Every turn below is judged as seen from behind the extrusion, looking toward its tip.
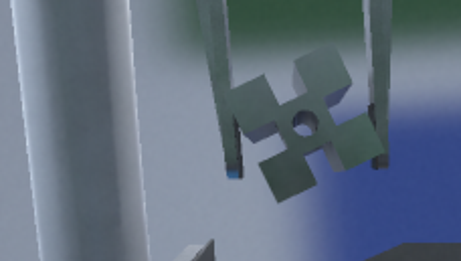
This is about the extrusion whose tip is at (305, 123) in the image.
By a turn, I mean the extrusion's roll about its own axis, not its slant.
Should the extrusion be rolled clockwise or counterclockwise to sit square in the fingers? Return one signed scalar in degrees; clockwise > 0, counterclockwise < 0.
-22
